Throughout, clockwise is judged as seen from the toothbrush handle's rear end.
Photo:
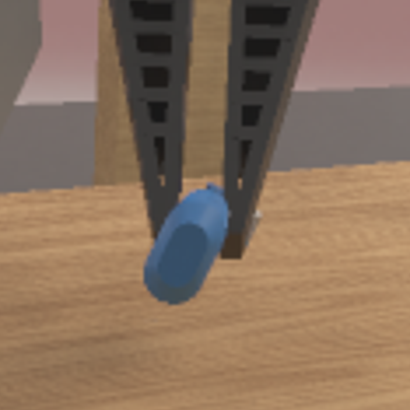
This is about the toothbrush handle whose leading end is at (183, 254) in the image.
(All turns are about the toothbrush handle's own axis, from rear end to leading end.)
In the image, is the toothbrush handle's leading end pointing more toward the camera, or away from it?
Toward
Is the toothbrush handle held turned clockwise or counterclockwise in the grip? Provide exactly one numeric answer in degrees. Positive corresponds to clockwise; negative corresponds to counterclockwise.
-24
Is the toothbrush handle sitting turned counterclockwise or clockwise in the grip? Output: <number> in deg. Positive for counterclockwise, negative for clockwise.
24
